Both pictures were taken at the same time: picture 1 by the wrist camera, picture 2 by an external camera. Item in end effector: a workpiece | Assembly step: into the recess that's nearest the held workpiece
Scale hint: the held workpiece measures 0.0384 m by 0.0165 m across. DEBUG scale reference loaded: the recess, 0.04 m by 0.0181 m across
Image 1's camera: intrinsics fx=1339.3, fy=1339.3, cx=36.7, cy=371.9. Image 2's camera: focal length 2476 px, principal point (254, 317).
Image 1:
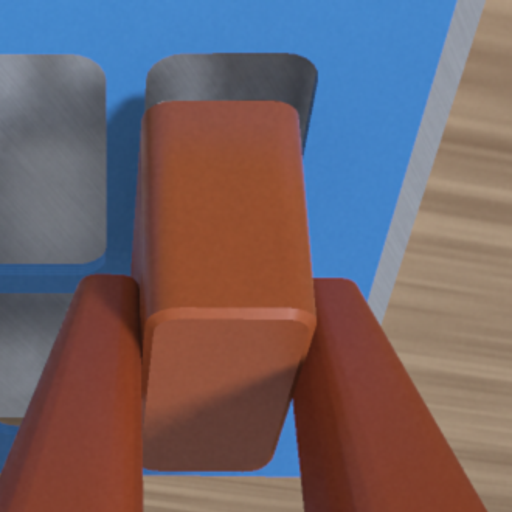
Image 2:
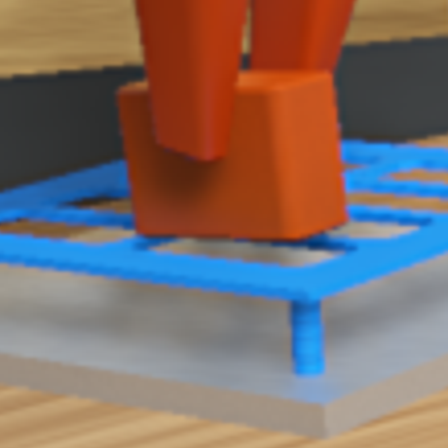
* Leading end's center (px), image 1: (206, 201)
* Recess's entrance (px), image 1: (220, 176)
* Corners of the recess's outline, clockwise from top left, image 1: (146, 53), (323, 52), (280, 276), (138, 275)
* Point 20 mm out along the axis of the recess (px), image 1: (227, 321)
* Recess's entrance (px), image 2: (242, 246)
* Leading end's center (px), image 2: (240, 230)
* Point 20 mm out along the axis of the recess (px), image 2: (234, 131)
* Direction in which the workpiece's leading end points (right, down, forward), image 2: [0.12, 0.97, 0.21]
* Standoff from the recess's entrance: 2.4 mm
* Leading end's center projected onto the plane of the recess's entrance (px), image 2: (241, 244)
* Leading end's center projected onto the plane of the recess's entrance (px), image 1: (205, 185)
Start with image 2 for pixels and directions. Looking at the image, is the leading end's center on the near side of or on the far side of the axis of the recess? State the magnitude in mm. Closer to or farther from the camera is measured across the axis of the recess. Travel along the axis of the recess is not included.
2.2 mm to the far side
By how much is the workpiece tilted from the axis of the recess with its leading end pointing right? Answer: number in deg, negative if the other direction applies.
3
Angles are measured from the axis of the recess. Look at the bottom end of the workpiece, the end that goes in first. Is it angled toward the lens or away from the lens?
toward
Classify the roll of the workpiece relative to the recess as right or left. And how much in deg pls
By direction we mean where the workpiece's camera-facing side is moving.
1° left
